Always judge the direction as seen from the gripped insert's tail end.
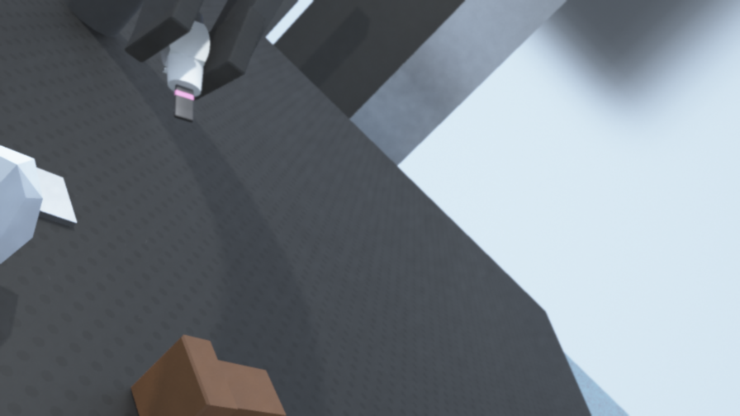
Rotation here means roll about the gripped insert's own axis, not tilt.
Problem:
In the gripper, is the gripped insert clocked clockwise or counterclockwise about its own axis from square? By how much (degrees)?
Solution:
20° clockwise
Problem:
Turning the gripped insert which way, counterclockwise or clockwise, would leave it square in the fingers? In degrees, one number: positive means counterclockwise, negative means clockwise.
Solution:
20
